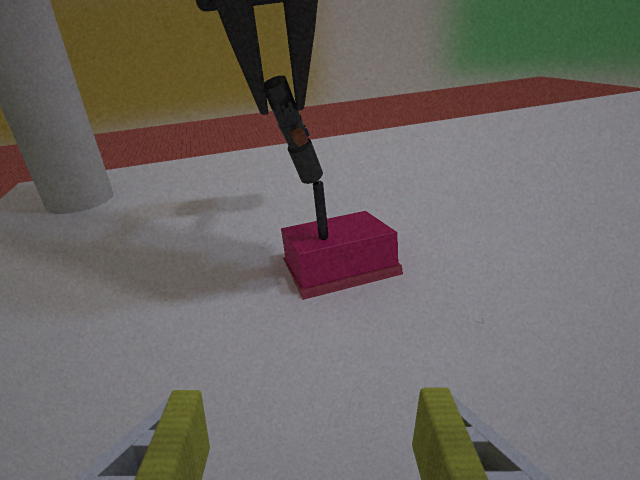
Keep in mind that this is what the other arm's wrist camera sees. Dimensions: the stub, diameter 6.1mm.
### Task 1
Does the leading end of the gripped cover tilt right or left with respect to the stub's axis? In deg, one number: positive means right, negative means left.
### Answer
13
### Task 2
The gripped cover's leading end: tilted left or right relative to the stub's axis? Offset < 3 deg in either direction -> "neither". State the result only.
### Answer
right
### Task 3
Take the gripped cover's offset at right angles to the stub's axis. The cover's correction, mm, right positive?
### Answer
3 mm
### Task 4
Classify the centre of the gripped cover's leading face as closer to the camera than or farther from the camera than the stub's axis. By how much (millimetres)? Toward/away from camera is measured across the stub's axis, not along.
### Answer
Hard to tell from this view: somewhere between 2 mm closer and 8 mm farther. A closer look or another angle would help.
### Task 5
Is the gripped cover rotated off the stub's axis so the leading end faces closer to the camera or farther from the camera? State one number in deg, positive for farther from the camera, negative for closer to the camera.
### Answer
22
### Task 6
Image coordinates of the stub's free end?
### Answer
(317, 181)
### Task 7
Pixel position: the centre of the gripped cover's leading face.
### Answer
(311, 176)
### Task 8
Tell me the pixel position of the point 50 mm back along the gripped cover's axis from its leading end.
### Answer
(278, 94)
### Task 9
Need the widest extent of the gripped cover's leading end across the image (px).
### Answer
24 px
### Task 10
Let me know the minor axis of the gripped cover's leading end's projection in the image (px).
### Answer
14 px
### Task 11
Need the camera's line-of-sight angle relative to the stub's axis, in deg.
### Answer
76 deg
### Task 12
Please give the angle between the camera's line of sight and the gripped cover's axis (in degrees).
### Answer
55 deg
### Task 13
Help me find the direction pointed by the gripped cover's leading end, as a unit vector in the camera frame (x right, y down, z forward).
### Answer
[0.30, 0.66, 0.69]
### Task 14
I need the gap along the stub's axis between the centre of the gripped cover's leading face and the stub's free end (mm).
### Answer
3 mm
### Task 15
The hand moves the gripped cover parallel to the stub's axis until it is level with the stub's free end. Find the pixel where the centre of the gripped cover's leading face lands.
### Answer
(312, 182)
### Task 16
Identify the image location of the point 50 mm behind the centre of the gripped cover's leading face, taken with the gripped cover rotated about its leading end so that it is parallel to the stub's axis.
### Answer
(301, 80)
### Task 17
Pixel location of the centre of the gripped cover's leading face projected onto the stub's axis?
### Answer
(317, 175)
